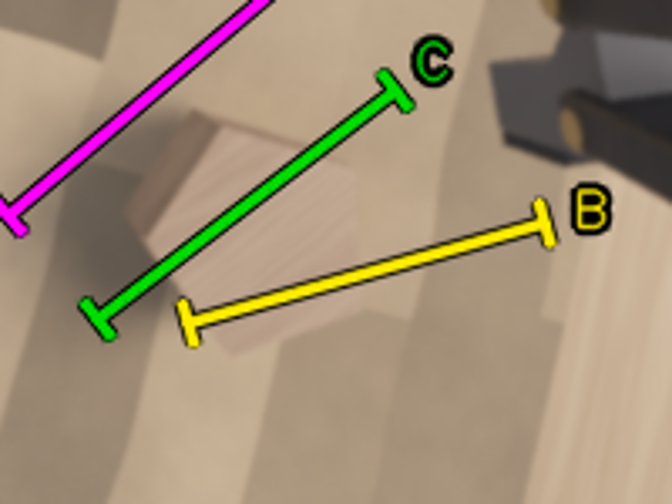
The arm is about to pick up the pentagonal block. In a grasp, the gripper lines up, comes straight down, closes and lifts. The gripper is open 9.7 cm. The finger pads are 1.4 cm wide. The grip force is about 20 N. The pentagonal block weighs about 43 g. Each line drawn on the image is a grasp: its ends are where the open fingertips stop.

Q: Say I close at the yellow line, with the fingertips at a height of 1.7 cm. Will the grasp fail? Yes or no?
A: Yes
